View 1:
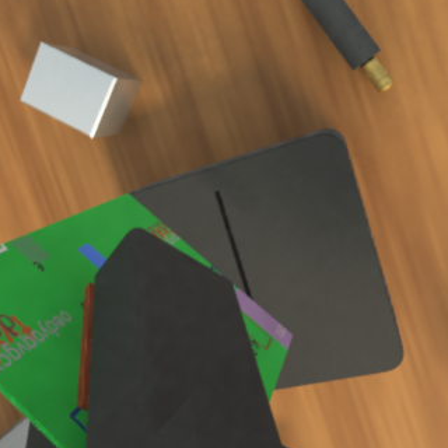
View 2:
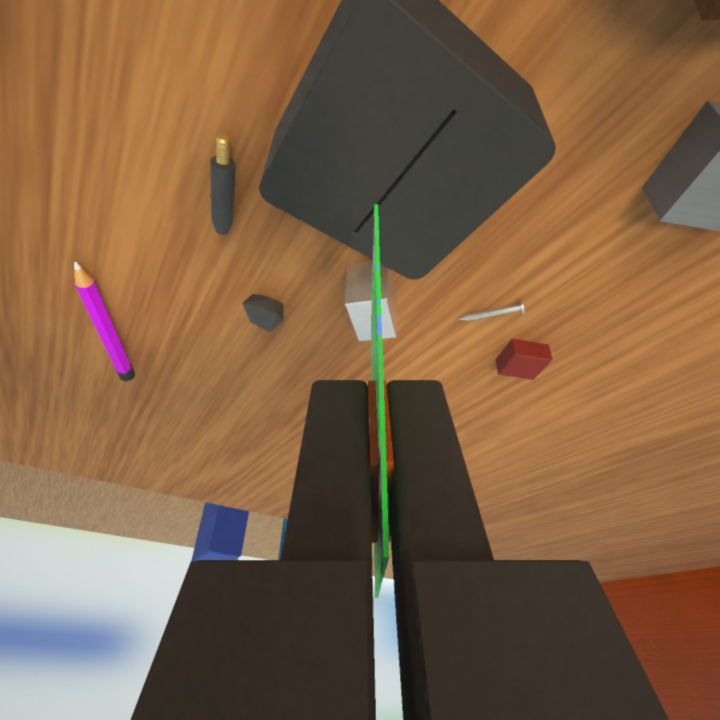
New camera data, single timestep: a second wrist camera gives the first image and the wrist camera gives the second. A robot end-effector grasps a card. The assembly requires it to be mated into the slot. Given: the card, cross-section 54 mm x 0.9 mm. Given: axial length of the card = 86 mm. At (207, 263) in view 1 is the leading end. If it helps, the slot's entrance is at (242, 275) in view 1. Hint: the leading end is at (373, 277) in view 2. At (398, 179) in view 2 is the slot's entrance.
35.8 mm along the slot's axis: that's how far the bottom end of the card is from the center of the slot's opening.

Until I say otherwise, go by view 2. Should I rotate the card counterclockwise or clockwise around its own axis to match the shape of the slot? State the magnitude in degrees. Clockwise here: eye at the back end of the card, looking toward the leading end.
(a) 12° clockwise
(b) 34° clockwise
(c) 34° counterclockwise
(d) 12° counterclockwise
b
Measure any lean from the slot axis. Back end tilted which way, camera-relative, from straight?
Away from the camera.
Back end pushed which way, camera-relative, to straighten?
Toward the camera.
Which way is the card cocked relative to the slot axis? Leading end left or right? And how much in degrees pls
left, 2°
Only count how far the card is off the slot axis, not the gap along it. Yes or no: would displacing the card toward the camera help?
Yes
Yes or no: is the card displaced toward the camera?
No
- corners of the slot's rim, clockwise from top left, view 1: (215, 194), (219, 193), (269, 354), (265, 355)
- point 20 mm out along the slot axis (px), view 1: (231, 294)
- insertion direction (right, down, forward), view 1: [0.34, -0.21, 0.92]
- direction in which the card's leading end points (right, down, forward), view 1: [0.38, -0.21, 0.90]
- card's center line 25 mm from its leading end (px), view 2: (375, 342)
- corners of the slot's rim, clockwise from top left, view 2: (451, 112), (454, 115), (357, 232), (354, 230)
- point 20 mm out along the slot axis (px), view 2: (399, 217)
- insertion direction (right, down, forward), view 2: [0.04, -0.82, 0.58]
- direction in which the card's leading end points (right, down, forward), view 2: [0.00, -0.83, 0.55]
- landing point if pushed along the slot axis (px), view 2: (375, 206)
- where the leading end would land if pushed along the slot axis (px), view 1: (230, 235)
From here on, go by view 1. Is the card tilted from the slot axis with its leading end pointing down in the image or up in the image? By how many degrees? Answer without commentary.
up, 1°
